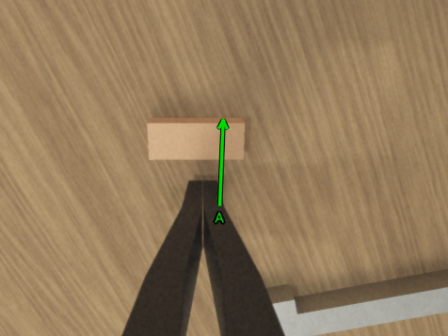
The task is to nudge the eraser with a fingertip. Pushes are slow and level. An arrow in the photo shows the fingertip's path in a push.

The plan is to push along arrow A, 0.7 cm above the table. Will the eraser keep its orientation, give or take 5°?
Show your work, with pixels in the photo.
The push goes from [219, 205] to [223, 120].
In the photo, it goes mostly up.
The center of mass is at [196, 138].
The push's line passes right of the center of mass.
Pushing up, right of the center of mass, turns it counterclockwise.
Answer: No
